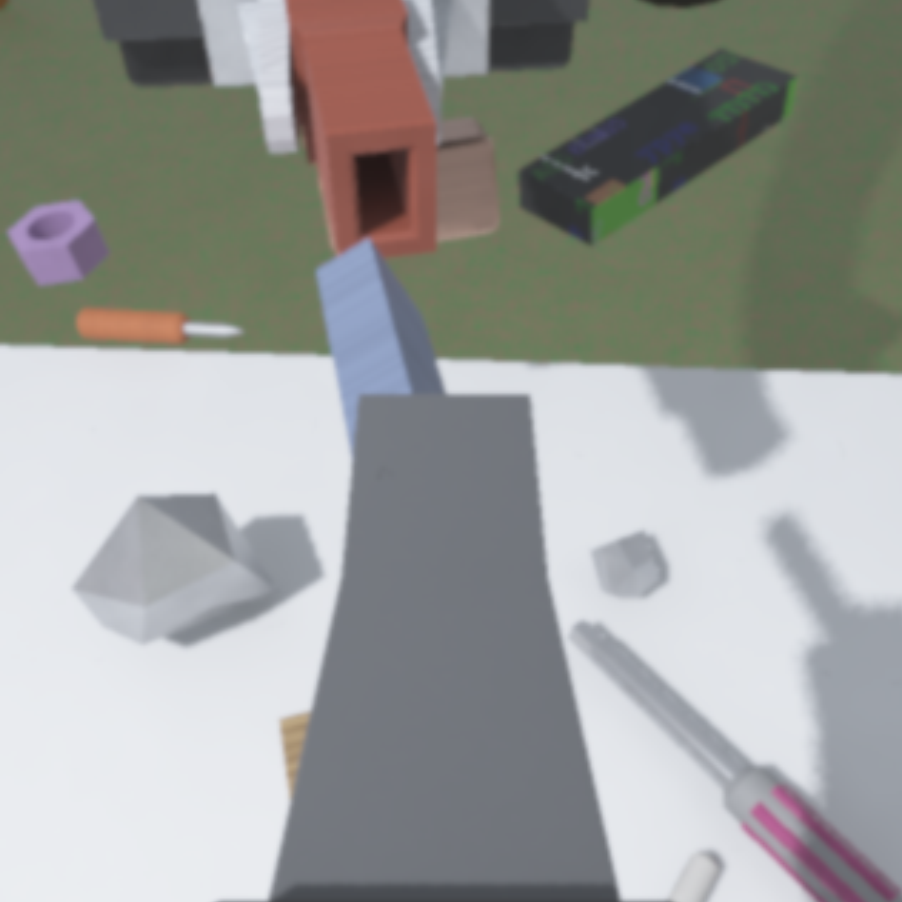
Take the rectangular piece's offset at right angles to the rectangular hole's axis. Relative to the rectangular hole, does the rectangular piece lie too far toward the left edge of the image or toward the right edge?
It lies too far toward the left edge.
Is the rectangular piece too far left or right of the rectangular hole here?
left
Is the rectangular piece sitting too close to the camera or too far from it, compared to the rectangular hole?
Too close
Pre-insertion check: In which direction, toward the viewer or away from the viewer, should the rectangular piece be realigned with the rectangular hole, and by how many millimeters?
Away from the viewer, 6 mm
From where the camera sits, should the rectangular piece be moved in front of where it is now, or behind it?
behind
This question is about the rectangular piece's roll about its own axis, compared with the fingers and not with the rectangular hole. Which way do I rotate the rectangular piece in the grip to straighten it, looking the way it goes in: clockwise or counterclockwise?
clockwise
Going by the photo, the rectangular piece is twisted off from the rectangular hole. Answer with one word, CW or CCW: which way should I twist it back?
CW
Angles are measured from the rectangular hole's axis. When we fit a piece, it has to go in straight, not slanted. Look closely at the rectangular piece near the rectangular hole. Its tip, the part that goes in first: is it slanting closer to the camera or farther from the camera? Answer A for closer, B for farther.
B
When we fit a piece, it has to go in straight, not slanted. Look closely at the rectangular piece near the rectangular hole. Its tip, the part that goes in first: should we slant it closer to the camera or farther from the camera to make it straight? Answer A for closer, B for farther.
A
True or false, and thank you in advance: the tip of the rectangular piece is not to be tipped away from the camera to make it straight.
True
